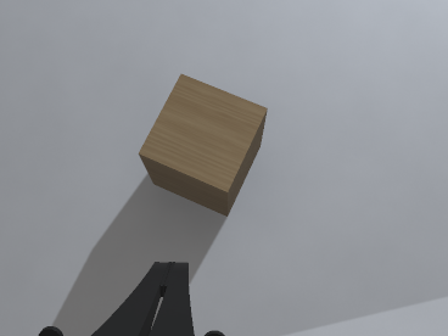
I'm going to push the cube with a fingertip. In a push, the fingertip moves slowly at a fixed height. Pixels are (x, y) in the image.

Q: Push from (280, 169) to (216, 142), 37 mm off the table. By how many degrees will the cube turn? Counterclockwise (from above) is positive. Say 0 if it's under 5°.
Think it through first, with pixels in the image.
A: In the image, it goes mostly left.
The center of mass is at (205, 149). Projected to the push's height, it's at (204, 137).
The push's line passes through the center of mass.
Pushing left, through the center of mass, slides it with almost no turn.
Answer: 0
